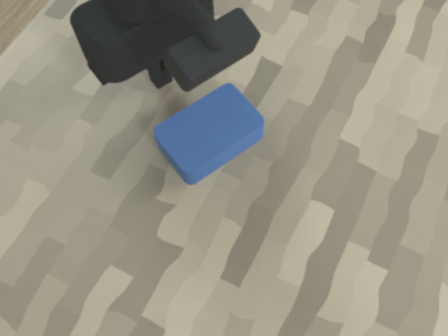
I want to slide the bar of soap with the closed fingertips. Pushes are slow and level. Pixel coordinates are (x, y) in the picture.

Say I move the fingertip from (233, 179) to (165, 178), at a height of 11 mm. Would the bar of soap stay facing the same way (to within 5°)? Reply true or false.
false
